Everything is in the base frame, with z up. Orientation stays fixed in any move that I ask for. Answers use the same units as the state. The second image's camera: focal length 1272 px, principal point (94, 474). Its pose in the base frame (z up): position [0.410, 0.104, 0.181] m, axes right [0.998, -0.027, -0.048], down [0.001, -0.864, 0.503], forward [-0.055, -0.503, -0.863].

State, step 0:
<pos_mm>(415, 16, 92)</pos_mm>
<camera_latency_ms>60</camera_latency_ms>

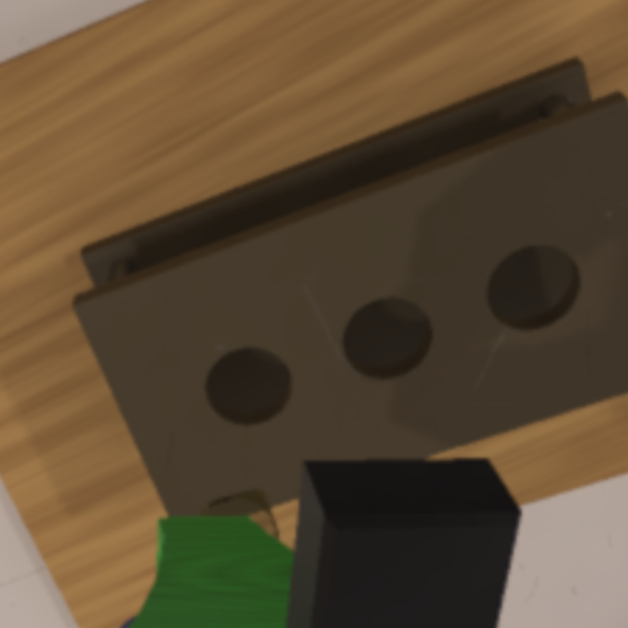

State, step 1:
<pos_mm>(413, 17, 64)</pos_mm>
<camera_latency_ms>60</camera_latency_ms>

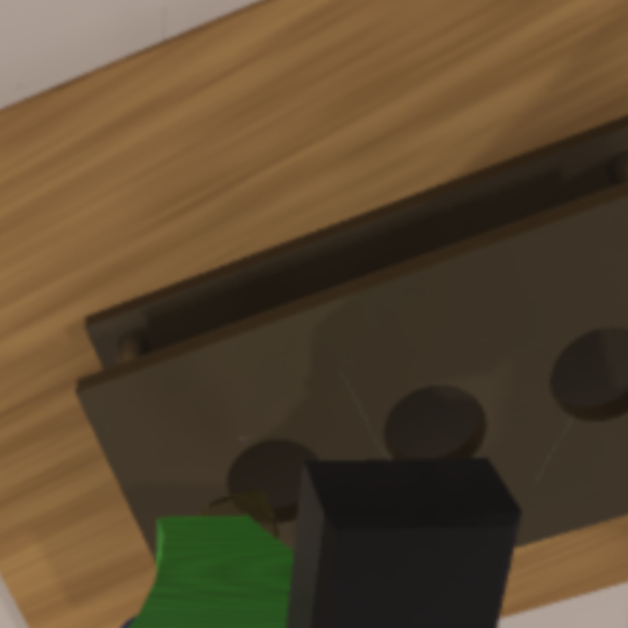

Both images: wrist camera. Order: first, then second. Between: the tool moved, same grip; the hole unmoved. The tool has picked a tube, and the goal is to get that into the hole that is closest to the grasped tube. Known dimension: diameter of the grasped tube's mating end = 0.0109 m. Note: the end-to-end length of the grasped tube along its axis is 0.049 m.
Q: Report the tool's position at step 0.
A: (415, 16, 92)
